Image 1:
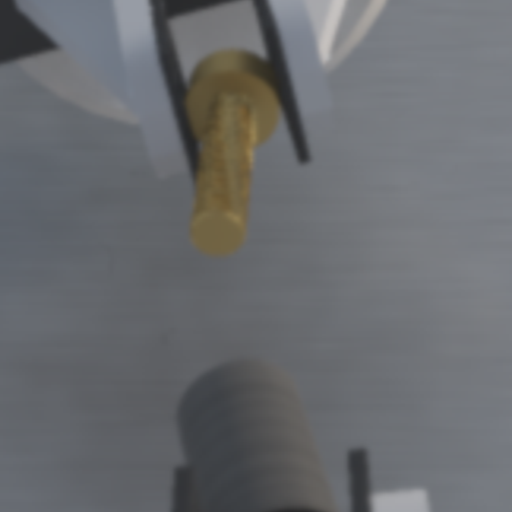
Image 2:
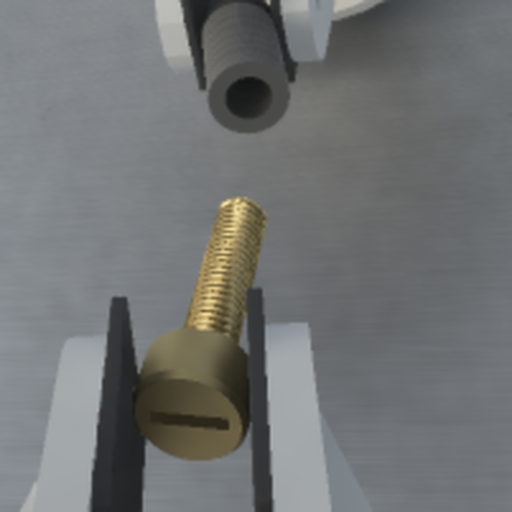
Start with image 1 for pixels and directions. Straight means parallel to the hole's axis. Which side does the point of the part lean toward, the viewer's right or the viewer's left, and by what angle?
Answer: The viewer's left, 14°
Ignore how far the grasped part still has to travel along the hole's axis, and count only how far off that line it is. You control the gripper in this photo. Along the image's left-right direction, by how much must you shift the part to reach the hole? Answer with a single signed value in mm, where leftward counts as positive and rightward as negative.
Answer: +2.8 mm
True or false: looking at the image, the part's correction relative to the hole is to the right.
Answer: False
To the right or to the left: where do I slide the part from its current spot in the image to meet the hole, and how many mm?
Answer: To the left, 2.8 mm
